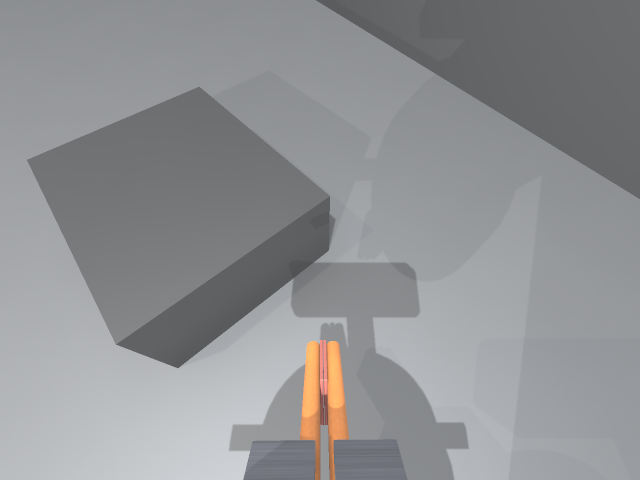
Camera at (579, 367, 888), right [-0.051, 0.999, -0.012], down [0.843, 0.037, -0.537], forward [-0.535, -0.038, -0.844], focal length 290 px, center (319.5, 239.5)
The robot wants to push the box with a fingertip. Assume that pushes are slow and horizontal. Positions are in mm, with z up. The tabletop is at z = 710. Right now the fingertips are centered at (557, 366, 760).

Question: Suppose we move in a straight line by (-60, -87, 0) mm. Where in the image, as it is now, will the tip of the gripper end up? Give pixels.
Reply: (166, 231)

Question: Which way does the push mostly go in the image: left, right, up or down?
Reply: left

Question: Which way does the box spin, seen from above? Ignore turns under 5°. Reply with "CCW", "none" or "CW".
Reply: CW
